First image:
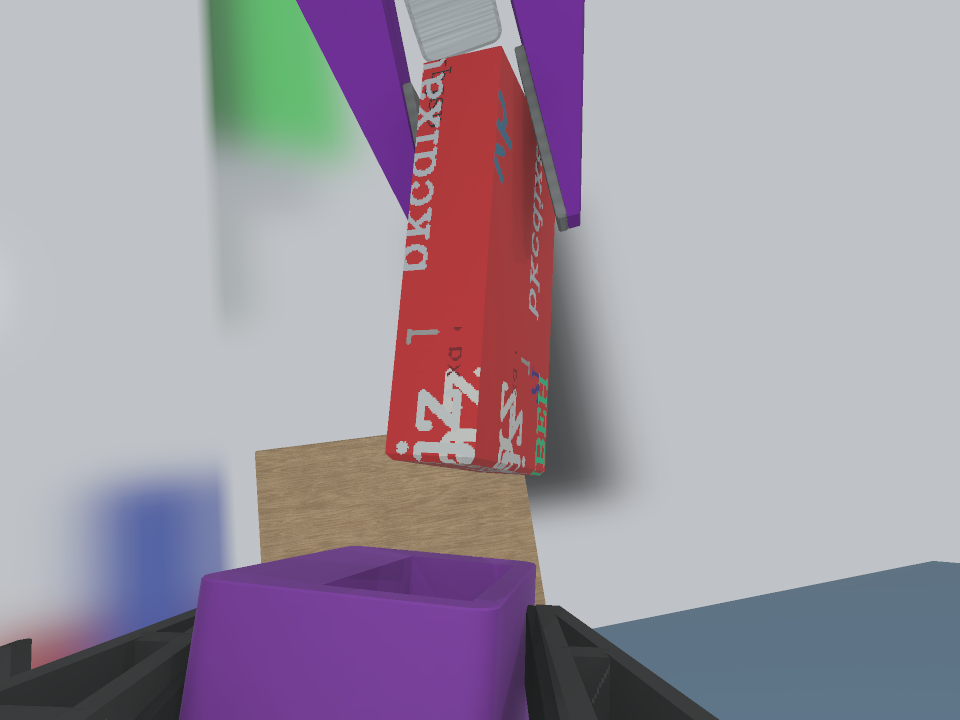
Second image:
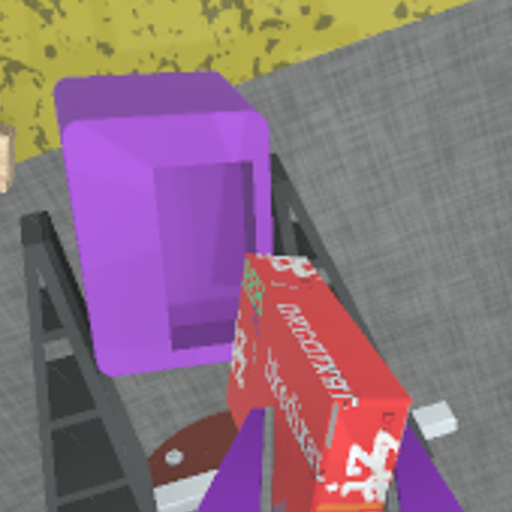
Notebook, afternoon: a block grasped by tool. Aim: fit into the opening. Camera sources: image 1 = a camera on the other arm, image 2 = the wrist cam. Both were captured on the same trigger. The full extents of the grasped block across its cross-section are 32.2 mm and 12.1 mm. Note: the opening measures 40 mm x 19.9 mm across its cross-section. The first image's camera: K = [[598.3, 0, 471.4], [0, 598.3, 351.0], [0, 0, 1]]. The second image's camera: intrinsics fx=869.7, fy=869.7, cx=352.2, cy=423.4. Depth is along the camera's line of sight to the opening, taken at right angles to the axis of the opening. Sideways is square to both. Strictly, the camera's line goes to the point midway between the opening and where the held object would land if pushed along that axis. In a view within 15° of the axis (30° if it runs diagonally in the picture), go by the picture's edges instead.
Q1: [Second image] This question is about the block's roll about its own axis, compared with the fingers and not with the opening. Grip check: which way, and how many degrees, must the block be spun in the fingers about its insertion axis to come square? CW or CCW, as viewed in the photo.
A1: CCW 9°
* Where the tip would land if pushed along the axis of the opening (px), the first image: (468, 586)
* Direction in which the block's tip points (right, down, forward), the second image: [-0.31, -0.51, 0.80]
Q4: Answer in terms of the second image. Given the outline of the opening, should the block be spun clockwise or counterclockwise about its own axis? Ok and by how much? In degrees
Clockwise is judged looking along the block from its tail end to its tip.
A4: 10° counterclockwise
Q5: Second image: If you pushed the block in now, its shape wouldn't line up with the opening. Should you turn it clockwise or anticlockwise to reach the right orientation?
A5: Turn it anticlockwise.
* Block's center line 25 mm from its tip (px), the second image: (296, 388)
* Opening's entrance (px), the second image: (210, 259)
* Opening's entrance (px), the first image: (435, 573)
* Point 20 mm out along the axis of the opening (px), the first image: (445, 445)
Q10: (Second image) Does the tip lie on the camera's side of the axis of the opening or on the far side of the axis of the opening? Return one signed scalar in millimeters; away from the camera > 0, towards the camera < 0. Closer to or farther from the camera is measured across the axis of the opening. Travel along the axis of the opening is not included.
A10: 12
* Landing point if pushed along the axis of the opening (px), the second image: (246, 297)
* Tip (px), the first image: (475, 468)
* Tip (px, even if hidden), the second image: (263, 329)
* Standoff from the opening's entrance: 16 mm
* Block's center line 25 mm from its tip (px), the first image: (486, 305)
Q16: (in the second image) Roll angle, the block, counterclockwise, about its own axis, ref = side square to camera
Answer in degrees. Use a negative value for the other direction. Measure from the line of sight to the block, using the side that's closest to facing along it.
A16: -34
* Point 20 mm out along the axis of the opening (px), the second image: (229, 297)
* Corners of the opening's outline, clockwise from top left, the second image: (152, 167), (252, 160), (260, 339), (171, 350)
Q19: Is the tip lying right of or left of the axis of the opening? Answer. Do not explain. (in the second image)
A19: Right
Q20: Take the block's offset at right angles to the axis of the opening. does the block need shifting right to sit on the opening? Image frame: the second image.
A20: no
